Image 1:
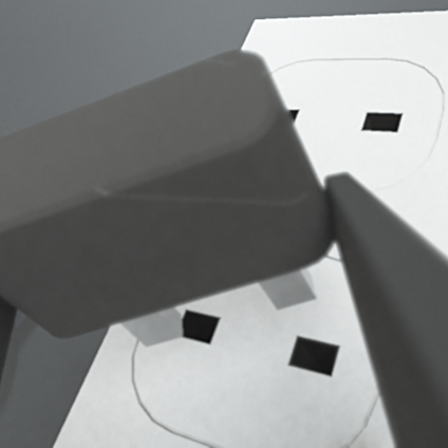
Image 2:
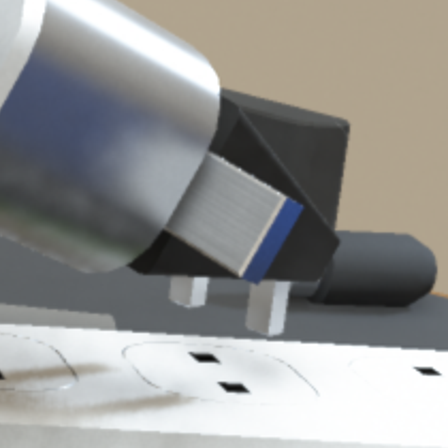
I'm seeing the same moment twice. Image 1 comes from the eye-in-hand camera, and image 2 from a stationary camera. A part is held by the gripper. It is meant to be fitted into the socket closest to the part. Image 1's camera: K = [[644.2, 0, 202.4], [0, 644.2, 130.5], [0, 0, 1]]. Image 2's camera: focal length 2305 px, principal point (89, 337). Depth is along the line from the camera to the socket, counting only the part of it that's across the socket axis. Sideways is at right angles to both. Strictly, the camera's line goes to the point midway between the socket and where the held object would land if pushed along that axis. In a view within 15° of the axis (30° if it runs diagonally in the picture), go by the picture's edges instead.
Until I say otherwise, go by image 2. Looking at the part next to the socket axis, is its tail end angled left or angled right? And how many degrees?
0 degrees
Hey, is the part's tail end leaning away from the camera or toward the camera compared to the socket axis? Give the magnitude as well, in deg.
0 degrees
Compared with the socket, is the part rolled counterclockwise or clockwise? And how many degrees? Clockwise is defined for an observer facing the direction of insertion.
29 degrees counterclockwise
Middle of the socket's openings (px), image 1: (252, 340)
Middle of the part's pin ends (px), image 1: (228, 313)
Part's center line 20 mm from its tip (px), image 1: (176, 249)
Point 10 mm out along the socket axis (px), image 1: (231, 314)
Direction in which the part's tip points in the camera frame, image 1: [0.38, 0.63, 0.67]
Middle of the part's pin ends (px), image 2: (224, 317)
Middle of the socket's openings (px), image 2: (218, 372)
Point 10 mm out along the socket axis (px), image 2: (225, 323)
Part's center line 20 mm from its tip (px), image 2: (237, 219)
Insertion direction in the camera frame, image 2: [-0.12, 0.96, 0.24]
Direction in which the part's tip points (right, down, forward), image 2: [-0.12, 0.96, 0.24]
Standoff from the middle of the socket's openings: 11.2 mm
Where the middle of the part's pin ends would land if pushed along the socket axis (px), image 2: (216, 372)
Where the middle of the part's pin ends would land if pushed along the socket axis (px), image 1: (252, 343)
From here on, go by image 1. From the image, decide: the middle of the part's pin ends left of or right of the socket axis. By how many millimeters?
0.3 mm left
